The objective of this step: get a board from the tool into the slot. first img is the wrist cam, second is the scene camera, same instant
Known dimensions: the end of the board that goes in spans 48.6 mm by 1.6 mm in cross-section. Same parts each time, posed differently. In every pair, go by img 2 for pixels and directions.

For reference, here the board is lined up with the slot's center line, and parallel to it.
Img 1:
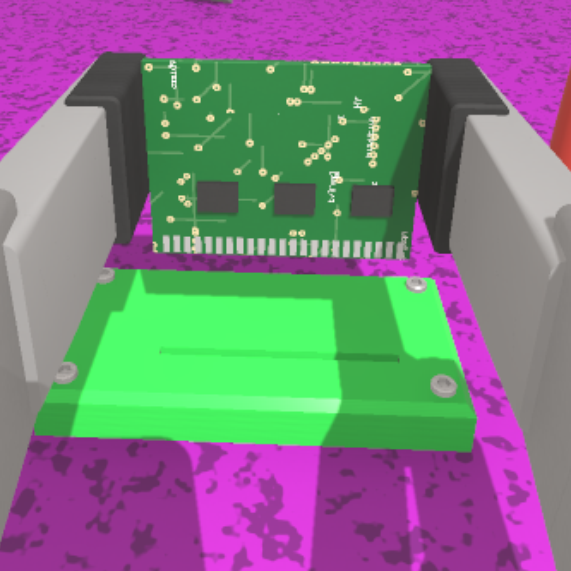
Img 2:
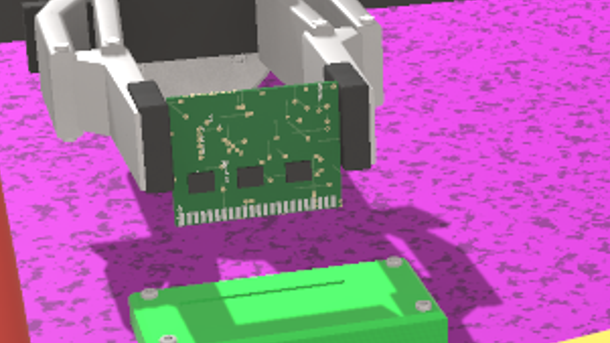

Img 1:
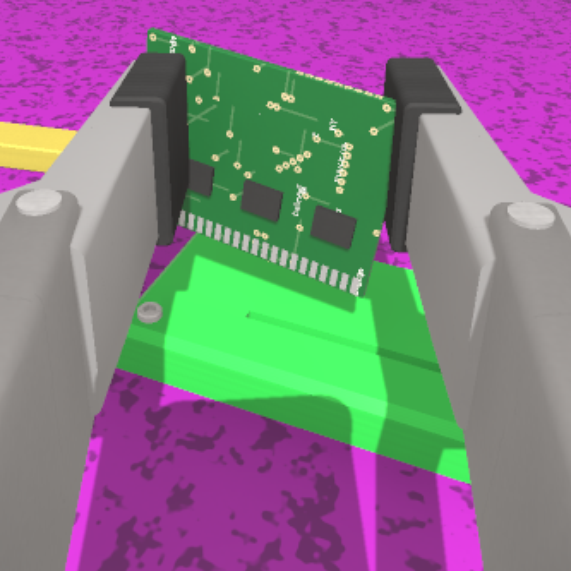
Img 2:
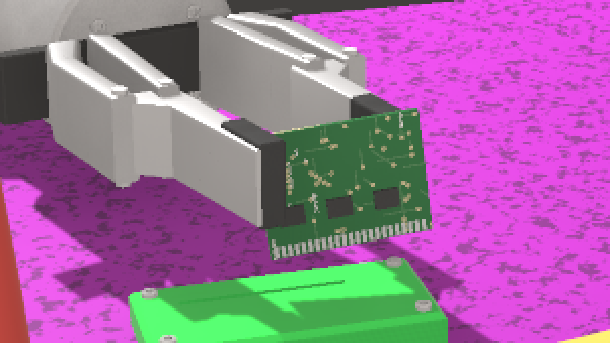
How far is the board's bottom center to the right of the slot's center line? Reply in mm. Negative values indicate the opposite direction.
27
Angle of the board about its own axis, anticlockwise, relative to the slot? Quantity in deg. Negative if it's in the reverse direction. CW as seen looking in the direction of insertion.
-4
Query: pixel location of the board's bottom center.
[352, 244]
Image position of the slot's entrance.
[263, 292]
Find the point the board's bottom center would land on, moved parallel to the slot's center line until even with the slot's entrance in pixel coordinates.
[353, 284]
